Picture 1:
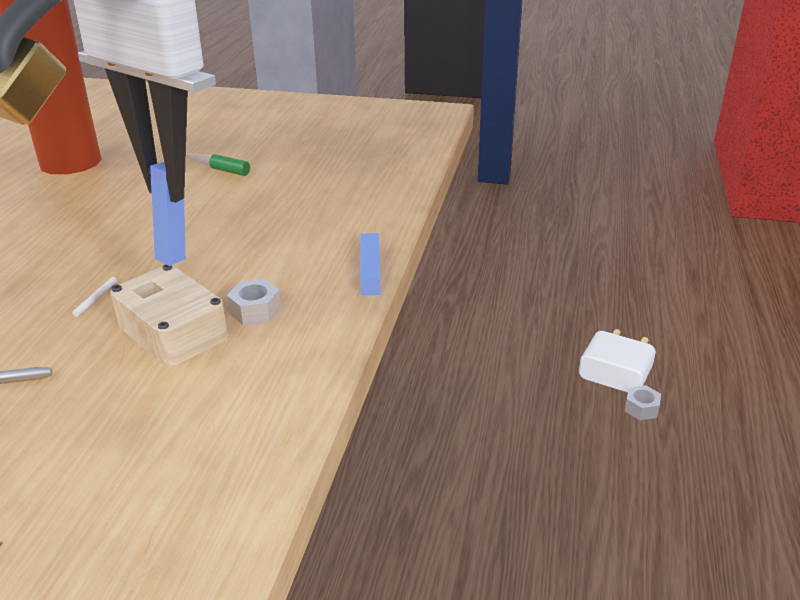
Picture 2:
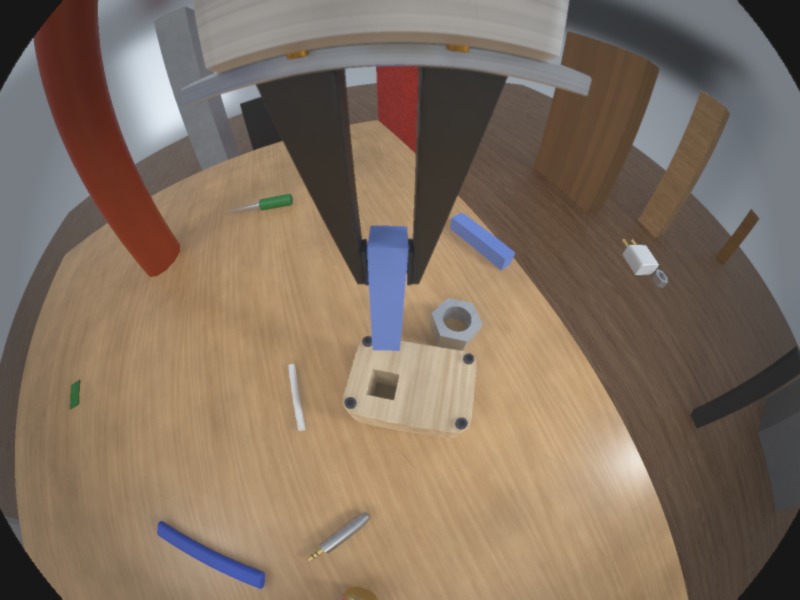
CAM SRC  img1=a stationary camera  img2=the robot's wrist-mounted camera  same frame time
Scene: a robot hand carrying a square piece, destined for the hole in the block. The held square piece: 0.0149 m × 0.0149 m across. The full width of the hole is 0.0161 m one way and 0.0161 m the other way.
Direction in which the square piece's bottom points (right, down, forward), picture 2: [-0.04, 0.67, 0.74]
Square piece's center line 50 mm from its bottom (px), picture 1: (167, 192)
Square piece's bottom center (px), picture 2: (386, 339)
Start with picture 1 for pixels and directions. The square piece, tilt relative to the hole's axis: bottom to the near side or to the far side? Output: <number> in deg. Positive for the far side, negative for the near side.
-2
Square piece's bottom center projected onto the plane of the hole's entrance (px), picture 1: (173, 276)
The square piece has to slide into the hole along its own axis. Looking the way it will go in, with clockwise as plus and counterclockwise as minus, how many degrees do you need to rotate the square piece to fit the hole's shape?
+11°
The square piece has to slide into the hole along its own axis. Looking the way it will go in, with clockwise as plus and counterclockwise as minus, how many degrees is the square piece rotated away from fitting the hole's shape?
-11°
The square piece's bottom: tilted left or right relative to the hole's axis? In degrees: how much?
Left, 8°
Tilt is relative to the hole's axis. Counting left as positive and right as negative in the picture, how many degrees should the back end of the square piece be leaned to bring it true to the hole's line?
8°
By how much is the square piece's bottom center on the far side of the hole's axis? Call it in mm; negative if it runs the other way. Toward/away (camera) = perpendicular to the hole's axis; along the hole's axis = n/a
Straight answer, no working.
+10.8
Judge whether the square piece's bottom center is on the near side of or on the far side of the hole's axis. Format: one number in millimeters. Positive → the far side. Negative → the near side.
+10.8
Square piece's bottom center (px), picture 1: (170, 259)
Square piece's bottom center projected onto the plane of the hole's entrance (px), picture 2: (387, 350)
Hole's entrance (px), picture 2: (383, 384)
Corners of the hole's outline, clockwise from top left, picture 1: (131, 289), (152, 280), (164, 289), (143, 298)
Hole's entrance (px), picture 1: (147, 289)
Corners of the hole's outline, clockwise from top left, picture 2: (372, 368), (399, 374), (393, 400), (366, 394)
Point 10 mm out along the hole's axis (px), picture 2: (381, 378)
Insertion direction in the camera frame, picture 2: [0.00, 0.57, 0.82]
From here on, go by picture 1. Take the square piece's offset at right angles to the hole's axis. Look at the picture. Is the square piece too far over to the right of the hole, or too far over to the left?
right
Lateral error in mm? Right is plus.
19.0 mm
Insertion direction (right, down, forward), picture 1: [0.01, 0.83, 0.56]
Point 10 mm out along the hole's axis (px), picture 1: (145, 277)
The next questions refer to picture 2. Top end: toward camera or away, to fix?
toward
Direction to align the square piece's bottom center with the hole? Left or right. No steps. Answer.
Left
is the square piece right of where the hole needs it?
yes
